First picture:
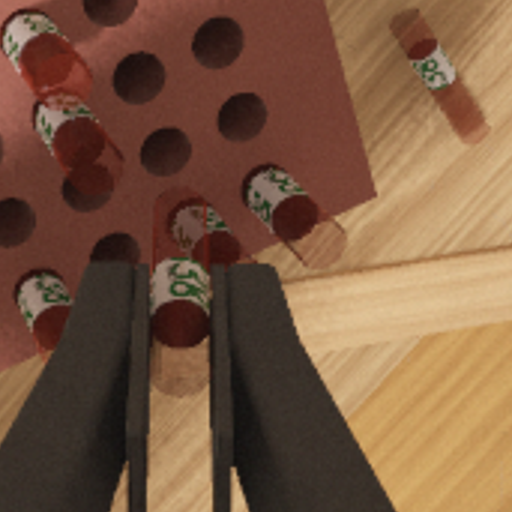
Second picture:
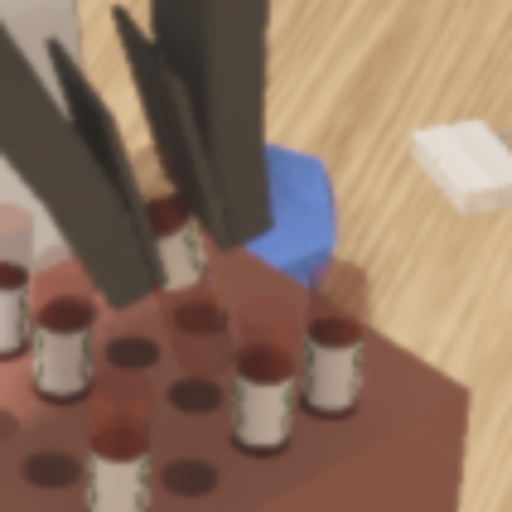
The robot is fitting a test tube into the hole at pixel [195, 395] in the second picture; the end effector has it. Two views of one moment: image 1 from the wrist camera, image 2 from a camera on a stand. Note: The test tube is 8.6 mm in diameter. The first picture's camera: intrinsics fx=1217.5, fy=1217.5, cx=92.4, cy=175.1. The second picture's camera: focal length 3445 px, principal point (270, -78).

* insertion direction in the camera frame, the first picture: [-0.26, -0.38, 0.89]
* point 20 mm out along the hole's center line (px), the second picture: (201, 287)
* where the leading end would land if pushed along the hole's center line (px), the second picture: (204, 416)
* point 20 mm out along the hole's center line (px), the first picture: (206, 199)
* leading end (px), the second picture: (207, 360)
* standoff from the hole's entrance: 10 mm
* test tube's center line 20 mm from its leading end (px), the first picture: (180, 275)
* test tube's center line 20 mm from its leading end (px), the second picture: (179, 273)
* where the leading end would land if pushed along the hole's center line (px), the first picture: (160, 182)
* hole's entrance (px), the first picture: (165, 152)
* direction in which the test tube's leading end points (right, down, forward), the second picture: [0.20, 0.73, 0.66]

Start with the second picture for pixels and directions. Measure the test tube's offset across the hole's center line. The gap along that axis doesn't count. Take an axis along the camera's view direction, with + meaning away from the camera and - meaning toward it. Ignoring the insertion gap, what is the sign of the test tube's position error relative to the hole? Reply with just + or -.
-

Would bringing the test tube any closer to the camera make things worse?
Yes

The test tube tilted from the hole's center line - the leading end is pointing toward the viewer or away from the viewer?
away

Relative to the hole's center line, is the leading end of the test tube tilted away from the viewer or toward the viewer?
away
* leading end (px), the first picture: (180, 206)

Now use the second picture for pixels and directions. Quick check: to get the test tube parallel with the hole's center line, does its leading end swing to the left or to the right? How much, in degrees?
14 degrees left

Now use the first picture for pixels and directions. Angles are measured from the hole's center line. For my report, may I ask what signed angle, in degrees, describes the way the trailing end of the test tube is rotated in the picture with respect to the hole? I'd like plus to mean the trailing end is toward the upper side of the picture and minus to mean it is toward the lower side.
-6°

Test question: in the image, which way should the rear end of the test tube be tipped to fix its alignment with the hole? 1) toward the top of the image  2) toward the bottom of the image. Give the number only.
1
